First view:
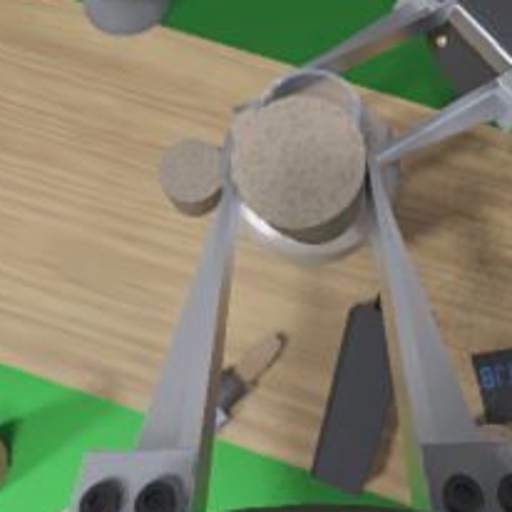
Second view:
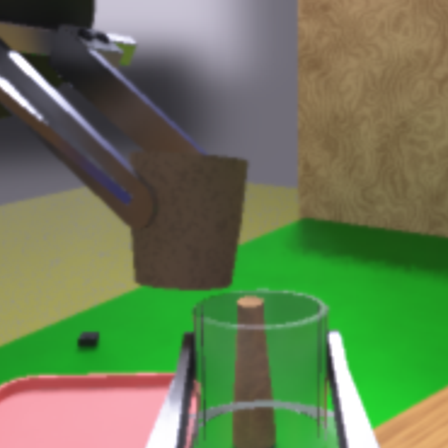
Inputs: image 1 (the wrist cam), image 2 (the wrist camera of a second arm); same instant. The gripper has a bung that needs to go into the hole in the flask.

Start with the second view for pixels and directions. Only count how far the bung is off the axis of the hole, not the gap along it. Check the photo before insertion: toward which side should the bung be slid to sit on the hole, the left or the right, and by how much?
The right, 22.0 mm
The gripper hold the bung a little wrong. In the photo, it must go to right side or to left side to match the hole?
Right side
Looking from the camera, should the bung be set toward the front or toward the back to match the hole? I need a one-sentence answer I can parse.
It should be set toward the front.
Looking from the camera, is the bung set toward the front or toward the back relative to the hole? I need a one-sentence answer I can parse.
It is set toward the back.
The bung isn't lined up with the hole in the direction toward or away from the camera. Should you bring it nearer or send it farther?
Nearer
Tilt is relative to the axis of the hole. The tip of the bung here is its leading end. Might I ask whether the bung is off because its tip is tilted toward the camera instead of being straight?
Yes
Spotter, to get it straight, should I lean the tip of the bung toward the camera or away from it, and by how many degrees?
Away from the camera, 6°
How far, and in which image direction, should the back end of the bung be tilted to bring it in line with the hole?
4° to the left
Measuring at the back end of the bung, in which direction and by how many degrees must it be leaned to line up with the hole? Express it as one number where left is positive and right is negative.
+4°
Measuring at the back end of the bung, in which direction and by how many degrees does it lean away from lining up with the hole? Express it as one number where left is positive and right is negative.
-4°
